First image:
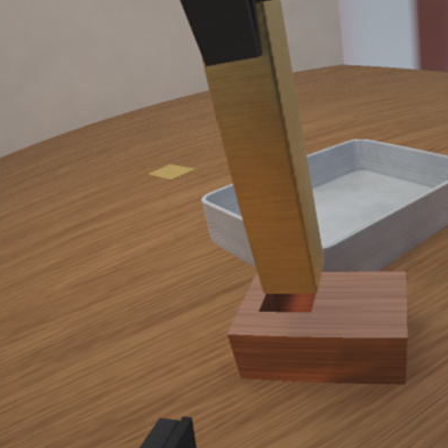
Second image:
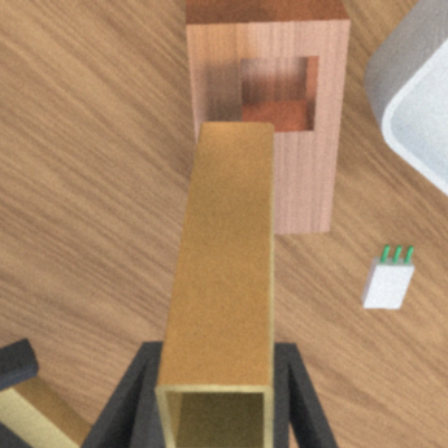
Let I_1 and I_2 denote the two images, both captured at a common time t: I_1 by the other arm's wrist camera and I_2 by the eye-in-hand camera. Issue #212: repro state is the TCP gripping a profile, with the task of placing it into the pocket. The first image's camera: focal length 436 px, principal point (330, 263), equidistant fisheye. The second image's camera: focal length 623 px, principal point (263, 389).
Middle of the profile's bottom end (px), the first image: (294, 275)
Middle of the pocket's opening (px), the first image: (289, 296)
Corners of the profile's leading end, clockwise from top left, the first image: (274, 259), (324, 258), (317, 293), (262, 293)
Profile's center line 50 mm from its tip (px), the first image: (266, 147)
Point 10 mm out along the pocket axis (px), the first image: (286, 276)
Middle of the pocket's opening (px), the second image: (279, 96)
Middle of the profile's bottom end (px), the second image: (237, 157)
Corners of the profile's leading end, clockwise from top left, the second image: (199, 122), (274, 122), (273, 190), (204, 189)
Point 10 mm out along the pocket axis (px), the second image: (283, 113)
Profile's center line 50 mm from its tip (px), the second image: (229, 270)
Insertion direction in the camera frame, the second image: [-0.09, -0.77, 0.64]
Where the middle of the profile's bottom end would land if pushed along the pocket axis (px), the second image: (233, 123)
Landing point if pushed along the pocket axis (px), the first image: (301, 316)
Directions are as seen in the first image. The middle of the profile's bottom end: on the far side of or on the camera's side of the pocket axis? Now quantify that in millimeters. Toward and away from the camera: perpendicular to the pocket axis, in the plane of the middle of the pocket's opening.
Camera's side, 15.0 mm
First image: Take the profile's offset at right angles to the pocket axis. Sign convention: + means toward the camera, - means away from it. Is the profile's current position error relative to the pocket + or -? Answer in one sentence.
The error is +.
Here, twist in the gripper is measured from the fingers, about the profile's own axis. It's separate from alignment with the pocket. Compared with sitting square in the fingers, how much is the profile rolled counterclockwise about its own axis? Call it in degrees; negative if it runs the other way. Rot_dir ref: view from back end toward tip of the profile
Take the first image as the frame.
0
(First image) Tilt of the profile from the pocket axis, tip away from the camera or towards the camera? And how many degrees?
Away, 5 deg
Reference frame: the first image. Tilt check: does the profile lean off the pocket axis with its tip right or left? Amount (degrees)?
Right, 3 deg
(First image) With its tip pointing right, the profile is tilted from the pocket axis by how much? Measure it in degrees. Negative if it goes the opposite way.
3
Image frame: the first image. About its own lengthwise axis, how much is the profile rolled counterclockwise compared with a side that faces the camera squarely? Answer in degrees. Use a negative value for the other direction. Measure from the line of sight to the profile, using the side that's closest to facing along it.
-18
